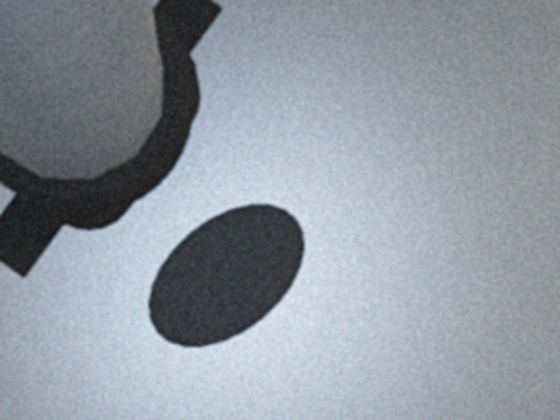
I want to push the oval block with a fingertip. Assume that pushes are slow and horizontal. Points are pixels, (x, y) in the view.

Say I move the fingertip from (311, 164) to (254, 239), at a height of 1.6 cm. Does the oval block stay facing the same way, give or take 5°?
Yes

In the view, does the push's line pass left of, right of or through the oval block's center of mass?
Through it

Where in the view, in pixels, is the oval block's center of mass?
(226, 275)

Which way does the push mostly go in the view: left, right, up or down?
down
